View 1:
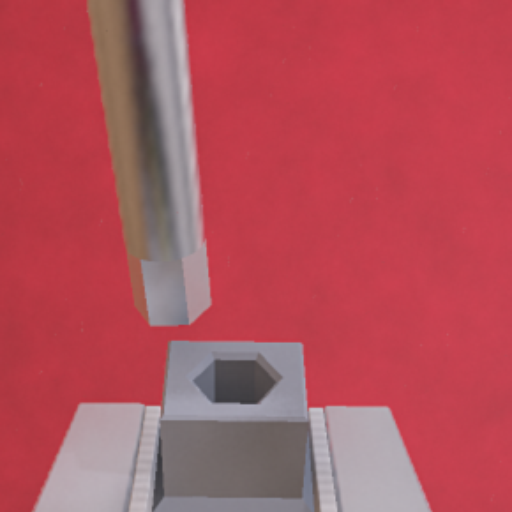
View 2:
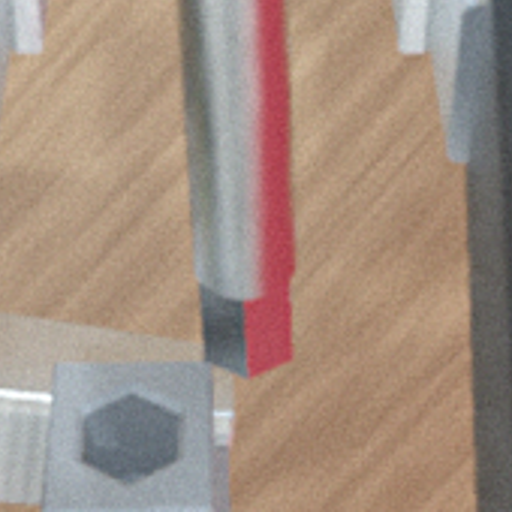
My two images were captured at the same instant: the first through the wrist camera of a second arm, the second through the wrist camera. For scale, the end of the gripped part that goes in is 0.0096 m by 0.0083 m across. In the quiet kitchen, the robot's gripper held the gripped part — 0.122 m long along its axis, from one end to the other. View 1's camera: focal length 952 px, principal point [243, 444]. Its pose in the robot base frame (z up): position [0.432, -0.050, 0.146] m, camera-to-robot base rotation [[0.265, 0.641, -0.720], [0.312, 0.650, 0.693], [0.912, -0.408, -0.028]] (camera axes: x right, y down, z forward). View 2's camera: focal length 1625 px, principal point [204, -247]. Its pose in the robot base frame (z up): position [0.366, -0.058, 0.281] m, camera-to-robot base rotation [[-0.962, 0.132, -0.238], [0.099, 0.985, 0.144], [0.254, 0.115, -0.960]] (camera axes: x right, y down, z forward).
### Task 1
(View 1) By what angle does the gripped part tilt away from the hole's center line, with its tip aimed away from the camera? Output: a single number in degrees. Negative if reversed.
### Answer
2

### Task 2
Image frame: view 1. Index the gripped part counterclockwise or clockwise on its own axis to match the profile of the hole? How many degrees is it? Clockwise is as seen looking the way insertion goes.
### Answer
Counterclockwise, 2°

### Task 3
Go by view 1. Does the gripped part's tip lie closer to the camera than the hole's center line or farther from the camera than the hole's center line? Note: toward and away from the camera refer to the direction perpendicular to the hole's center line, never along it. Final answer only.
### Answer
Farther

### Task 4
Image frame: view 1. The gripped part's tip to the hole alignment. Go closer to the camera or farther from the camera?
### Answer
Closer

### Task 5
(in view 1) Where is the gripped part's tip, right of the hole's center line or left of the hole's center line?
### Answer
Left

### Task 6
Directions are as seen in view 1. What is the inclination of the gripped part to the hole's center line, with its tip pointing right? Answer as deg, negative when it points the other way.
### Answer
4
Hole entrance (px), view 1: [234, 377]
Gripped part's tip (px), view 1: [173, 309]
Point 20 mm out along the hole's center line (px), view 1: [236, 223]
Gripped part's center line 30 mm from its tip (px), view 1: [144, 70]
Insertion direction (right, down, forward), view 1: [-0.02, 0.75, 0.66]
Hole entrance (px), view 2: [130, 432]
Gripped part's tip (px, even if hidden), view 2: [249, 346]
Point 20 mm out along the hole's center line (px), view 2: [123, 267]
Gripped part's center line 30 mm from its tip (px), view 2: [235, 80]
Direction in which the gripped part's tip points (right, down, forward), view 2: [0.05, 0.91, 0.40]
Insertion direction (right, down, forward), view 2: [0.01, 0.89, 0.46]
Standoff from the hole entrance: 2 mm
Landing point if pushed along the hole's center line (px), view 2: [249, 362]
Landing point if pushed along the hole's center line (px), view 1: [173, 323]

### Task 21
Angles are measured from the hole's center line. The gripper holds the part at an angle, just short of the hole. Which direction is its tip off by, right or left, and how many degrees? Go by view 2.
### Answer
Right, 2 degrees

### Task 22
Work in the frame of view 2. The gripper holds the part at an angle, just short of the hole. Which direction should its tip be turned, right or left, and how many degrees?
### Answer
Left, 2 degrees
